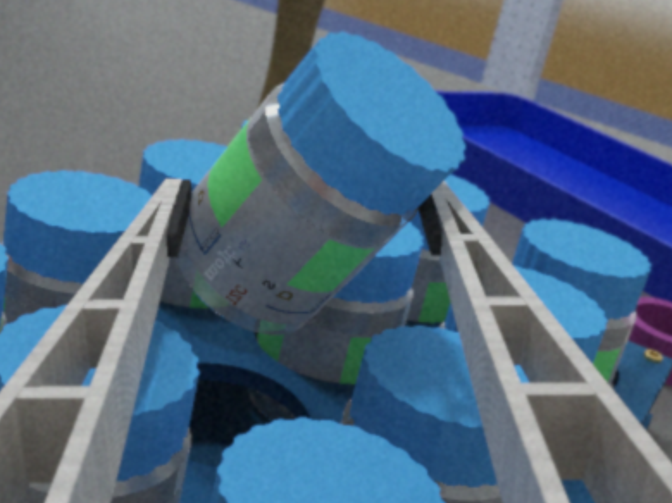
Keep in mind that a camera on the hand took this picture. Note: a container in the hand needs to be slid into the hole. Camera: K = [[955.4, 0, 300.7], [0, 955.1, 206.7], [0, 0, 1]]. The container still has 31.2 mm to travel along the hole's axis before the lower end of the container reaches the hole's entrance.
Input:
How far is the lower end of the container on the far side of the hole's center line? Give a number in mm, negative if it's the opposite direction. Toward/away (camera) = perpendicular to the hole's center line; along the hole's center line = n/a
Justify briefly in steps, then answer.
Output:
Bottom at (240, 268), hole at (224, 411)
Gap along the axis ≈ 31.2 mm
Pushed straight in, it lands at (215, 396)
Its miss has a component of 13.4 px away from the camera
Scale that way ≈ 2.66 px/mm
Offset = 13.4 / 2.66 = 5.0 mm
So: +5.0
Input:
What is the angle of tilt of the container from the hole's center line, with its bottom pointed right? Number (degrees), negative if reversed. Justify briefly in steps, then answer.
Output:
Bottom at (240, 268)
50 mm back along its center line: (390, 101)
If it were straight, that would be at (288, 29)
The difference has a component of 111.6 px right
At about 5.54 px/mm, that's 111.6 / 5.54 = 20.1 mm
Its tail end leans asin(20.1 / 50) = 24° that way, so its bottom points left
So: -24
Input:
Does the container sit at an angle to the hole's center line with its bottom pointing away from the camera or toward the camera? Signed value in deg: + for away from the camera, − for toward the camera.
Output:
+17
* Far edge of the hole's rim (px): (233, 365)
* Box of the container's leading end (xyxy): [175, 209, 302, 331]
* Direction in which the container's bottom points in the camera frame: [-0.56, 0.62, 0.55]
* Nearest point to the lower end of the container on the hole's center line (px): (250, 281)
